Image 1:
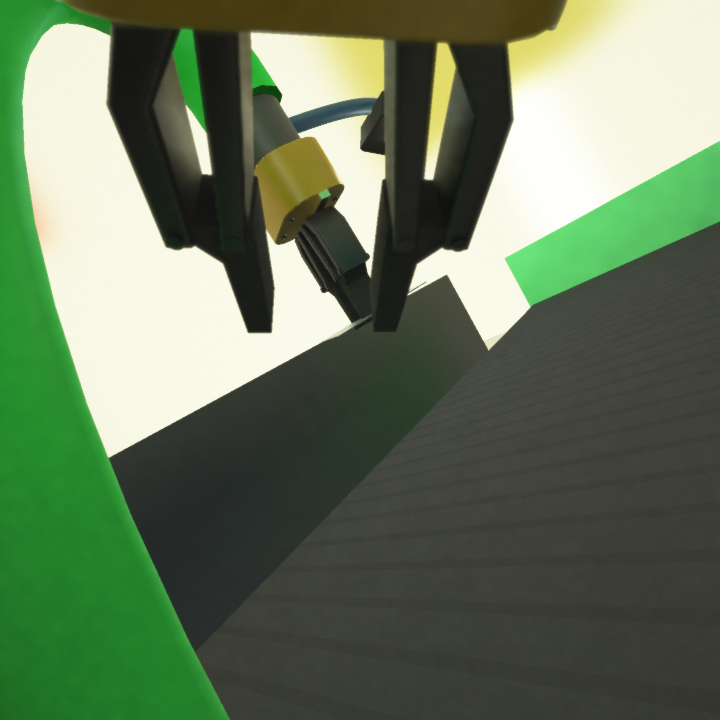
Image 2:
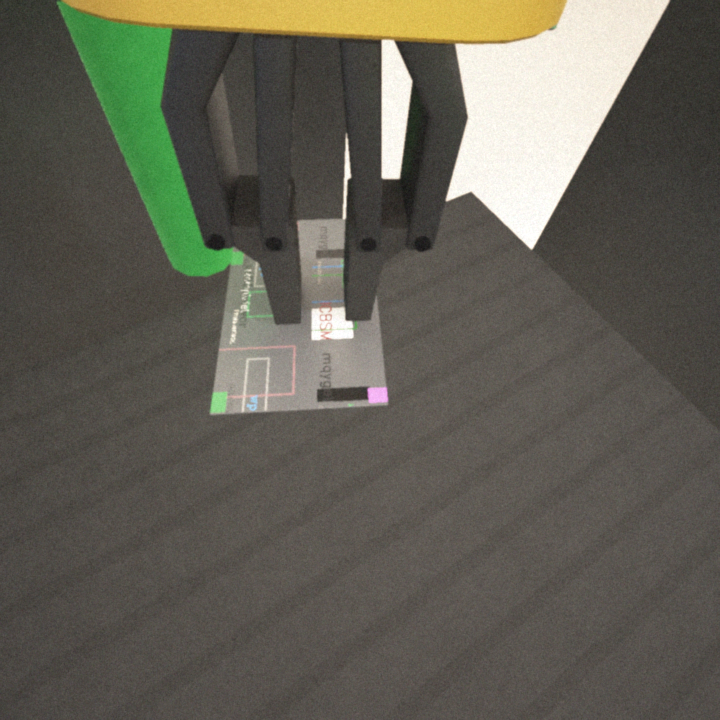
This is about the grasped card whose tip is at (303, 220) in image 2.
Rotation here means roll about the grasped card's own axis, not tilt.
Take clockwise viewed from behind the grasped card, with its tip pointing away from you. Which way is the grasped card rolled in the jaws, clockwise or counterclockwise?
counterclockwise
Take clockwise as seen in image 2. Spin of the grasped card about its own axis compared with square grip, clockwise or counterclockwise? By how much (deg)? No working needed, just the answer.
counterclockwise, 3°
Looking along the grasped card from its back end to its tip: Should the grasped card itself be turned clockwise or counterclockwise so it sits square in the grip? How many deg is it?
clockwise, 3°
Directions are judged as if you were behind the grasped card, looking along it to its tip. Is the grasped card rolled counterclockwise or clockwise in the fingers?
counterclockwise
